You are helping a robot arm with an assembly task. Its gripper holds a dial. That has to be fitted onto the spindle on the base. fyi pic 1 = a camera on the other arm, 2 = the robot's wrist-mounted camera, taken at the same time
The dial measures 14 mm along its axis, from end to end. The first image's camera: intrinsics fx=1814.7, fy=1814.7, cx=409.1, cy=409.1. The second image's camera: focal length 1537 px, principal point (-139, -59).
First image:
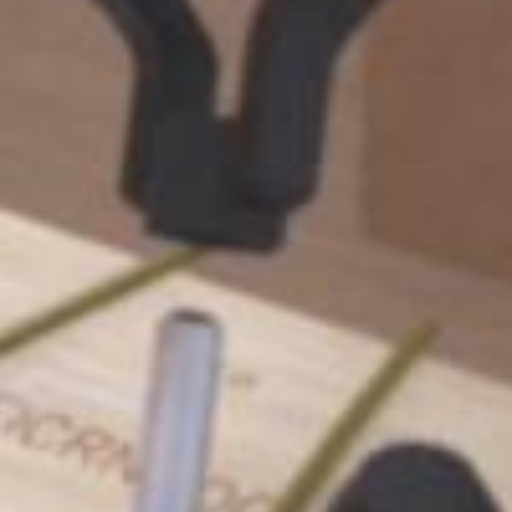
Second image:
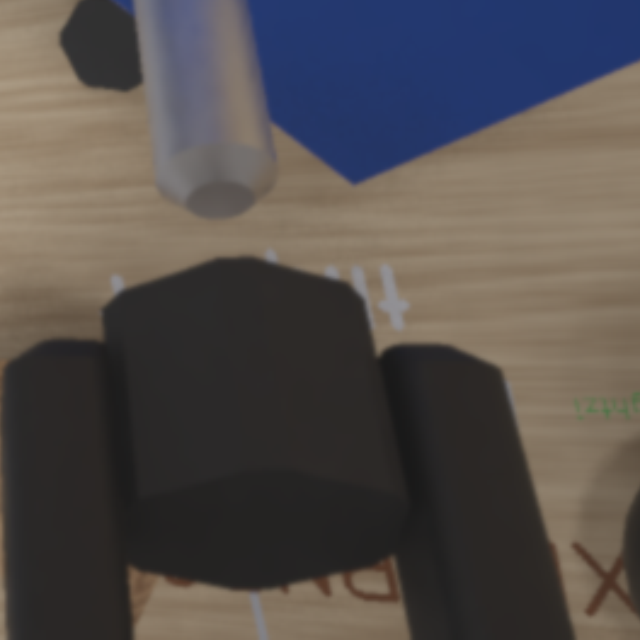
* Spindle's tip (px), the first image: (192, 311)
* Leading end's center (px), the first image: (212, 241)
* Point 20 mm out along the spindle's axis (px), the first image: (215, 148)
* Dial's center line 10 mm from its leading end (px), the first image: (223, 160)
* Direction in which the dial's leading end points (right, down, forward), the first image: [-0.13, 0.99, -0.07]
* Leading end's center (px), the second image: (228, 326)
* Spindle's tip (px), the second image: (220, 200)
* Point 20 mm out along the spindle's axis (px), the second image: (263, 486)
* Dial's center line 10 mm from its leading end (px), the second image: (250, 475)
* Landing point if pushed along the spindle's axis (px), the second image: (211, 210)
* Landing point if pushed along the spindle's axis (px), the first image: (202, 313)

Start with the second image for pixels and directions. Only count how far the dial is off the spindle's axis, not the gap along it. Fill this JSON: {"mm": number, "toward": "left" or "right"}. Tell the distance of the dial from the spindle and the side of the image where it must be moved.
{"mm": 0.7, "toward": "right"}

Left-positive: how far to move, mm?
-0.7 mm

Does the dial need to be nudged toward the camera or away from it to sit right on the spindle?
Toward it

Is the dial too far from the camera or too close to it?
Too far from the camera, by 1.1 mm.

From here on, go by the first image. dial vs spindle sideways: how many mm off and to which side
1.2 mm, right

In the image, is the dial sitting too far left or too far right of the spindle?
Right
